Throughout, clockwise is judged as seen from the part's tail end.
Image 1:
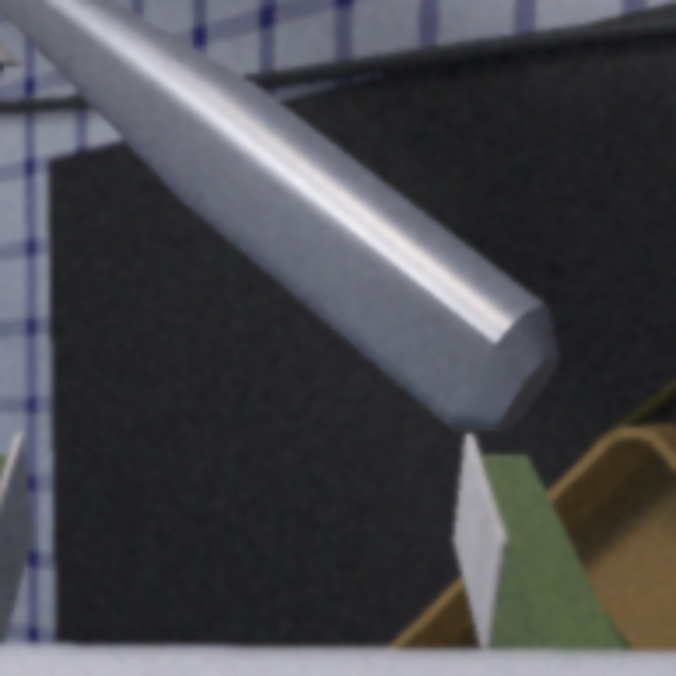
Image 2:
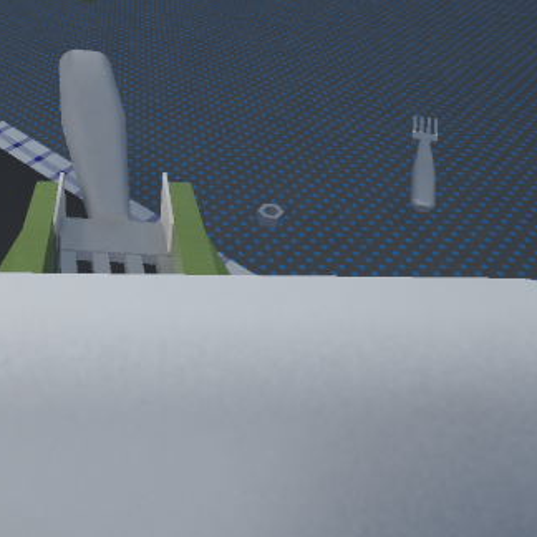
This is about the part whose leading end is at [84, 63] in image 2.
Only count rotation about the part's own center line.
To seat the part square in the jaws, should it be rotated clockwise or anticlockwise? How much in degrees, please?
7.0° anticlockwise

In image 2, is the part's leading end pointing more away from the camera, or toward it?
away
